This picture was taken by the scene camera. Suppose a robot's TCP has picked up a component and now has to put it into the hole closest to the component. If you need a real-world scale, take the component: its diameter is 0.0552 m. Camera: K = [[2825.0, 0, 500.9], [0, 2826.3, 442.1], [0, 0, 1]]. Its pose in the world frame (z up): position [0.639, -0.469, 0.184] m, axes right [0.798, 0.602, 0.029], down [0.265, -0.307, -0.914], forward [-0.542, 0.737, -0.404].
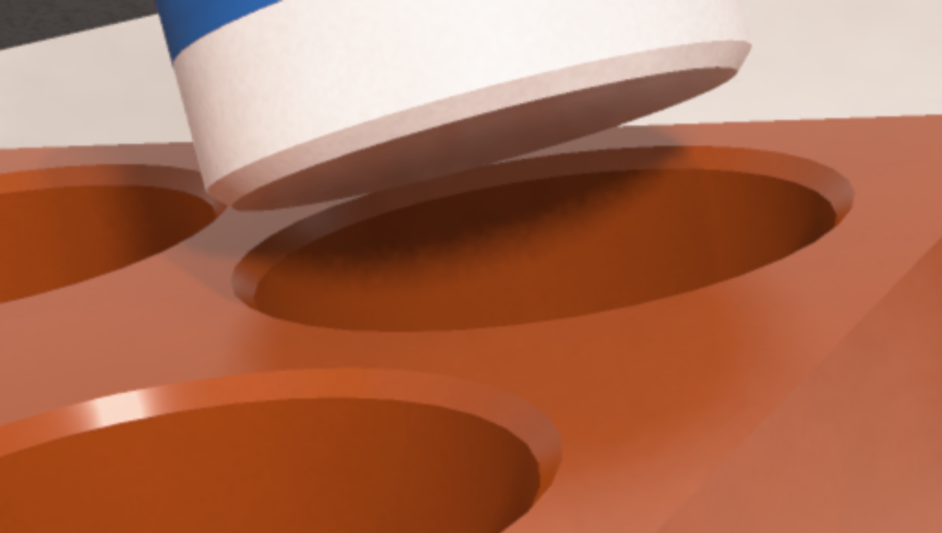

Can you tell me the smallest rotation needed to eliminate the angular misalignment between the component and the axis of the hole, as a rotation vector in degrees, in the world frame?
[10, 17, 3]
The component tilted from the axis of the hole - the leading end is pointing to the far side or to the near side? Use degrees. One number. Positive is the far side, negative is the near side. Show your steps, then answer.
If it were straight, the component would be seen about 77° from end-on
It's seen about 96° from end-on
Its back end leans 96 - 77 = 19° to the far side, so its leading end points to the near side
Answer: -19
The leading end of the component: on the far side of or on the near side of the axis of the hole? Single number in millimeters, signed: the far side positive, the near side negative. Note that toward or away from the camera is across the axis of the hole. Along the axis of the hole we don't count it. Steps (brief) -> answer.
Leading end at (484, 141), hole at (540, 230)
Gap along the axis ≈ 10.2 mm
Pushed straight in, it lands at (499, 241)
Its miss has a component of 4.4 px to the near side
Scale that way ≈ 2.61 px/mm
Offset = 4.4 / 2.61 = 1.7 mm
Answer: -1.7
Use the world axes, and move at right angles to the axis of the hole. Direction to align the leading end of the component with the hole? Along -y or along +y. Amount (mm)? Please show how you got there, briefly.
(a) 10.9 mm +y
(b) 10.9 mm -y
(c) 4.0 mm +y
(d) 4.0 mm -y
Move right ≈ 4.2 mm, along [0.76, 0.63, 0.17]
Move to the far side ≈ 1.7 mm, along [-0.62, 0.78, -0.09]
y: 4.2 × 0.63 + 1.7 × 0.78 = 4.0 mm
Answer: c
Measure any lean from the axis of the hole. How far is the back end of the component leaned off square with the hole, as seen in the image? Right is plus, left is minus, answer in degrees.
-7°
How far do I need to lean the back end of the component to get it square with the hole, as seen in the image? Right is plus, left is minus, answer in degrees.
7°
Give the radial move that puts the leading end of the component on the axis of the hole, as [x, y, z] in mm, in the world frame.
[2.1, 3.9, 0.6]
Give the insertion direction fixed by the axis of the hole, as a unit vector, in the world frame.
[0.18, 0.04, -0.98]
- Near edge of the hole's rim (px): (555, 313)
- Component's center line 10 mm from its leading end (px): (458, 42)
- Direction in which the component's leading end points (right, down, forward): [0.26, 0.97, 0.01]
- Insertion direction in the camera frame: [0.14, 0.93, 0.33]
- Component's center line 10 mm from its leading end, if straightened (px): (469, 41)
